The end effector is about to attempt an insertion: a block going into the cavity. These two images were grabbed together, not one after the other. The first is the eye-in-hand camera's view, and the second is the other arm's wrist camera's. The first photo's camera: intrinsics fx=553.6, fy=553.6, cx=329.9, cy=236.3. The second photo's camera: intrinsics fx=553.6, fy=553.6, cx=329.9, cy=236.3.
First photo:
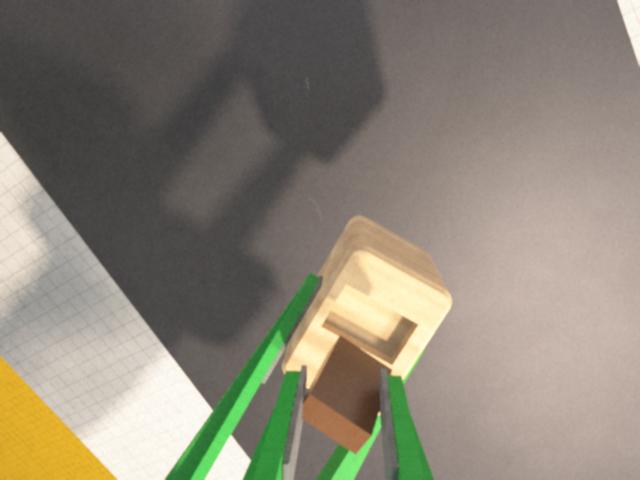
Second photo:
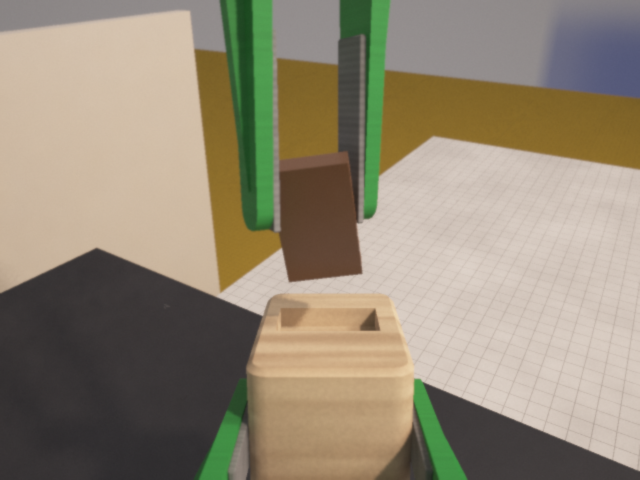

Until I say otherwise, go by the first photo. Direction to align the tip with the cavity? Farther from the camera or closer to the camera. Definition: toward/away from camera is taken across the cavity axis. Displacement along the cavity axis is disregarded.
closer

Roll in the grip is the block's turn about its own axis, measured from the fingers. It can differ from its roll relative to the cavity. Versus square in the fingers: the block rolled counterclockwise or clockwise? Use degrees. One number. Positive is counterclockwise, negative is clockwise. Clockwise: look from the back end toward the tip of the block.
-28

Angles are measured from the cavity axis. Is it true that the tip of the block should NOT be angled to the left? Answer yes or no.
no

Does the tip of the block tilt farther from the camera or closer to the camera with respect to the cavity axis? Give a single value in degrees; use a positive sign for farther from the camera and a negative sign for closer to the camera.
-7

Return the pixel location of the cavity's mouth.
x=369, y=325

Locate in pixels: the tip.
x=359, y=361

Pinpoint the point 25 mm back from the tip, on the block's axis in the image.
x=333, y=422

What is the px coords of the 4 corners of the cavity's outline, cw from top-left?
x=346, y=284, x=418, y=324, x=392, y=365, x=320, y=326

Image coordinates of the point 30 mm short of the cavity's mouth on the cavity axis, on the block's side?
x=373, y=374

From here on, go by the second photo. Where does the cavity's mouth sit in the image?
x=327, y=318

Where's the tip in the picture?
x=325, y=270

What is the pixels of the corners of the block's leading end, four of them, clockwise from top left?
x=291, y=266, x=361, y=258, x=362, y=274, x=288, y=282

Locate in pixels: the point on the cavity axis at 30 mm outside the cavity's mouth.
x=327, y=194

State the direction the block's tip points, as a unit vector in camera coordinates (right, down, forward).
[0.14, 0.88, 0.45]

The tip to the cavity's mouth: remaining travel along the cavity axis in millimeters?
13.7 mm

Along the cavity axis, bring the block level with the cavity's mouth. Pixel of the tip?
x=326, y=327

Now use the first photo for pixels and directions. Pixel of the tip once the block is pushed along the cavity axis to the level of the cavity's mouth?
x=359, y=340
